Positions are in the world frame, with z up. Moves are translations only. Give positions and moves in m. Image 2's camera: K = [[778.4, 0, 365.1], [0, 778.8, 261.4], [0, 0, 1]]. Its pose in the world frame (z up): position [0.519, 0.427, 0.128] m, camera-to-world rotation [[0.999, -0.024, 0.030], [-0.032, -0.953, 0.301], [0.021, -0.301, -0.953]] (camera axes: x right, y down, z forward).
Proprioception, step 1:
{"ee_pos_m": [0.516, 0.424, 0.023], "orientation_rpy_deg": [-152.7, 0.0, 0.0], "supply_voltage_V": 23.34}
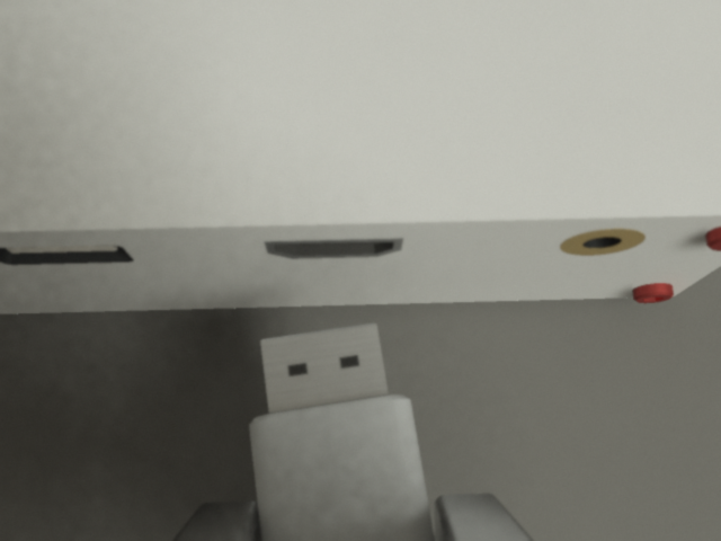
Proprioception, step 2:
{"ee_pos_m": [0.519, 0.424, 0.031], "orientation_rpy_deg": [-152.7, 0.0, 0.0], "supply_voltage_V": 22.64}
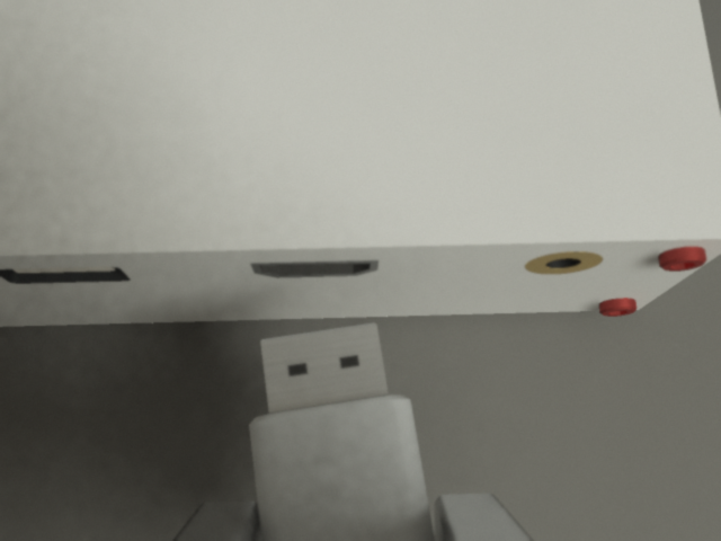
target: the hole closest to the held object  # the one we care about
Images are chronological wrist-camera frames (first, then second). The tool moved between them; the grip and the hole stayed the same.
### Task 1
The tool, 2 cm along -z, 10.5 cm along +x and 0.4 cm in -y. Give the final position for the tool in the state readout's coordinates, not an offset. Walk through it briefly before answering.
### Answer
Now at [0.519, 0.424, 0.031]
Move by [0.105, -0.004, -0.020]
x: 0.519 + 0.105 = 0.624
y: 0.424 - 0.004 = 0.420
z: 0.031 - 0.020 = 0.011
So: [0.624, 0.420, 0.011]
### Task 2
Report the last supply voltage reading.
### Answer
22.64 V
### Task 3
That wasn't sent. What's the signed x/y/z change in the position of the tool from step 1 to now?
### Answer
[0.003, 0.000, 0.008]
